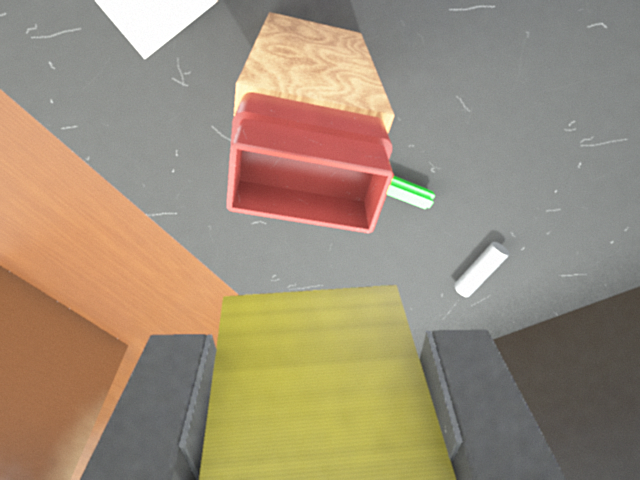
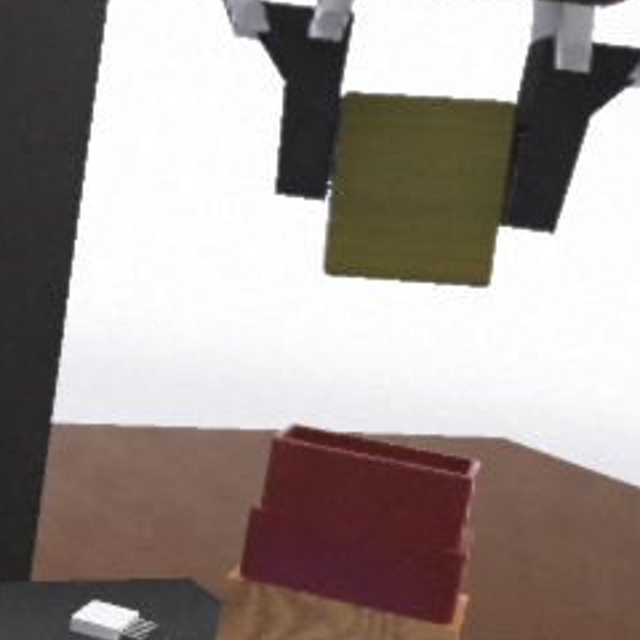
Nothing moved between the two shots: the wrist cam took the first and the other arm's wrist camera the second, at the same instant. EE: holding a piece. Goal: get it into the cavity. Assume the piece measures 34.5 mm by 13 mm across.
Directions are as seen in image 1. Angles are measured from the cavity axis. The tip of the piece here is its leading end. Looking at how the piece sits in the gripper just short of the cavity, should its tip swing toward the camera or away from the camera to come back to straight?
Its tip should swing 2° away from the camera.
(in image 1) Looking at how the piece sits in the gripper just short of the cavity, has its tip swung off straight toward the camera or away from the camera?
Its tip has swung 2° toward the camera.
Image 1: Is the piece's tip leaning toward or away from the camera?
It's leaning toward the camera.
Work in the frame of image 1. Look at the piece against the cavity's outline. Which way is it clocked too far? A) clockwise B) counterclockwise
B
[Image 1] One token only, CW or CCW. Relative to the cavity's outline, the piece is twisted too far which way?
CCW
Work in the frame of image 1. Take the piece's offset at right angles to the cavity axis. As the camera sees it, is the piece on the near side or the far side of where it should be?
the far side
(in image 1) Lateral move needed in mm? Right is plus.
-1 mm
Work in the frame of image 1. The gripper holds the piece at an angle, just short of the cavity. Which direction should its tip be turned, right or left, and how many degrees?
Right, 4 degrees
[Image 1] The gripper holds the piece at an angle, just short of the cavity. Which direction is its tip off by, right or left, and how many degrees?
Left, 4 degrees
